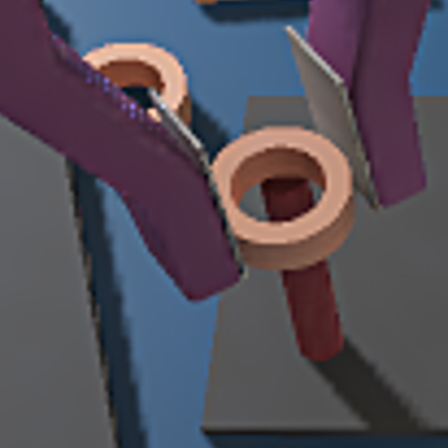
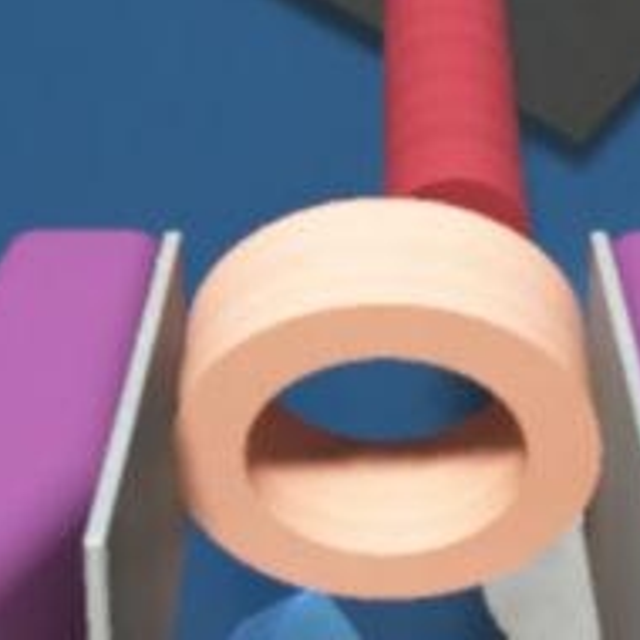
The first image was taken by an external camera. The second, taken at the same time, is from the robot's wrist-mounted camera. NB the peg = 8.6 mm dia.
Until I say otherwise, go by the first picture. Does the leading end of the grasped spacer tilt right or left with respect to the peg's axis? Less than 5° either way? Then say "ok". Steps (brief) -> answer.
Leading end at (284, 213)
10 mm back along its center line: (277, 178)
If it were straight, that would be at (275, 177)
The difference has a component of 0.8 px right
At about 6.05 px/mm, that's 0.8 / 6.05 = 0.1 mm
Its rear end leans asin(0.1 / 10) = 1° that way, so its leading end points left
Answer: ok
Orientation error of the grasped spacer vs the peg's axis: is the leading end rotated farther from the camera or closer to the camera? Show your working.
If it were straight, the grasped spacer would be seen about 38° from end-on
It's seen about 36° from end-on
Its rear end leans 38 - 36 = 2° closer to the camera, so its leading end points farther from the camera
Answer: farther
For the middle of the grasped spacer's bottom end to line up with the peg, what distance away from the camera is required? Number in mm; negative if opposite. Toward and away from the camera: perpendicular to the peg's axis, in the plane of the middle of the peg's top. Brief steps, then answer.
The first picture: leading end at (284, 213), peg at (283, 173)
The second picture: leading end at (385, 348), peg at (456, 236)
Let g be the gap along the axis, d the offset away from the first picture's camera, and s the offset to the right in the first picture
s ≈ -1.3 mm
In the first picture it looks -6.7 mm out along the axis: 0.63 g + 0.78 d = -6.7
In the second picture it looks 6.4 mm out along the axis: 0.65 g - 0.7 d + 0.28 s = 6.4
Solving: g = 0.6 mm, d = -9.1 mm
Answer: +9.1
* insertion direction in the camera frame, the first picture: [-0.03, 0.58, 0.82]
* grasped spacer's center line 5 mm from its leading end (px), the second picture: (385, 413)
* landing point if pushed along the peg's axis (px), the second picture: (385, 341)
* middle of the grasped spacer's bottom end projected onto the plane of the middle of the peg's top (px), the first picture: (284, 215)
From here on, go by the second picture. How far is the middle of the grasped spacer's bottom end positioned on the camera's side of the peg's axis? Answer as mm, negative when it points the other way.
-8.1
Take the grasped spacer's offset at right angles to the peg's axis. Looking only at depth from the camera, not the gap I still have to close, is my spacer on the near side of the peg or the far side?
It's on the far side.
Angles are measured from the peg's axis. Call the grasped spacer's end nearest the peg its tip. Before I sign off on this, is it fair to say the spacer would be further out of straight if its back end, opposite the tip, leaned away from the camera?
Yes
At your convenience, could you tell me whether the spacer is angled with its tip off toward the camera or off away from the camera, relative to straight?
Toward
